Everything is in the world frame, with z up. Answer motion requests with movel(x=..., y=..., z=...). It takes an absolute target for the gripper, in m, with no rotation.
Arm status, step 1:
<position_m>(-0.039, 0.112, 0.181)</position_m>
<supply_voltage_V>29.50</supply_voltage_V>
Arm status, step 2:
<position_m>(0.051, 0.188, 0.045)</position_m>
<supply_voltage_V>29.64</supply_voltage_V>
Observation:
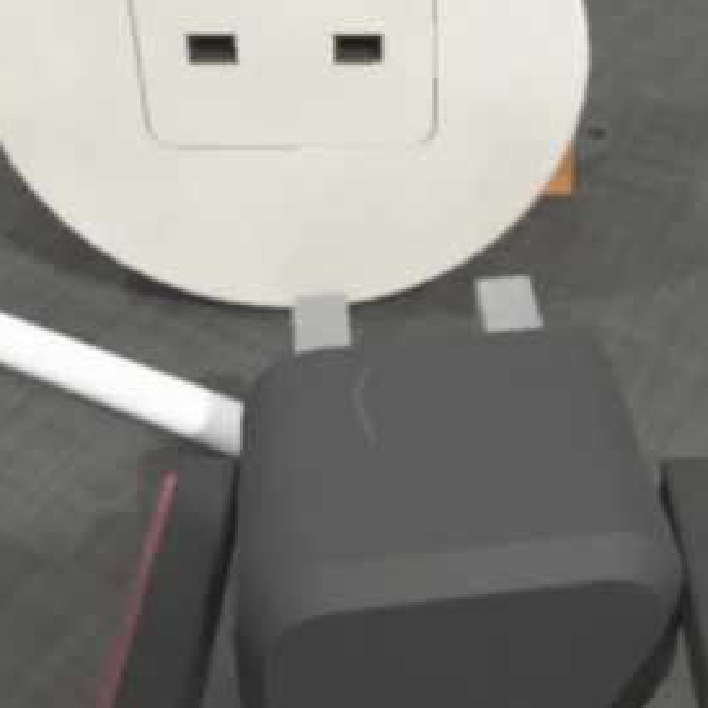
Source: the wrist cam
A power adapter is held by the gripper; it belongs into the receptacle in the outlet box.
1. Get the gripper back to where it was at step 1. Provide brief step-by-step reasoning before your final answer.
Now at (0.051, 0.188, 0.045)
Move by (-0.090, -0.076, 0.136)
x: 0.051 - 0.090 = -0.039
y: 0.188 - 0.076 = 0.112
z: 0.045 + 0.136 = 0.181
So: movel(x=-0.039, y=0.112, z=0.181)

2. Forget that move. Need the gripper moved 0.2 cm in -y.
movel(x=0.051, y=0.186, z=0.045)

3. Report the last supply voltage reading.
29.64 V
